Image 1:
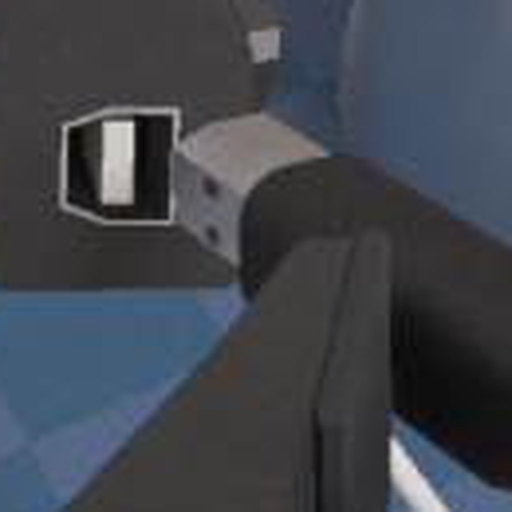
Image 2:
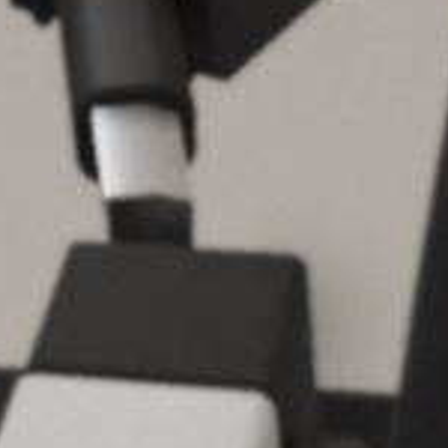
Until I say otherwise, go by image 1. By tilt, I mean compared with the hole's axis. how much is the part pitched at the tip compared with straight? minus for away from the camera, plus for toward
+9°
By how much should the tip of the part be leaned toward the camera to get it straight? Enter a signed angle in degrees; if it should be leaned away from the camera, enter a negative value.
-9°
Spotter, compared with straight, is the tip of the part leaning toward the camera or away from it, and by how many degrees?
Toward the camera, 9°
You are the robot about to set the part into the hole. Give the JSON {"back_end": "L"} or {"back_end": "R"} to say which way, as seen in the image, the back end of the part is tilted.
{"back_end": "R"}
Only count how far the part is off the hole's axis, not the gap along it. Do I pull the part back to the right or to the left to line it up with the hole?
left
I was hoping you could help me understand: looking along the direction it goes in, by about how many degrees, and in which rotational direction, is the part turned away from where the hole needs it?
6° counterclockwise
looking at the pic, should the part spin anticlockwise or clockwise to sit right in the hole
clockwise
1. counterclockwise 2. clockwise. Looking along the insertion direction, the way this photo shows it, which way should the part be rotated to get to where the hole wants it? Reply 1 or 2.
2
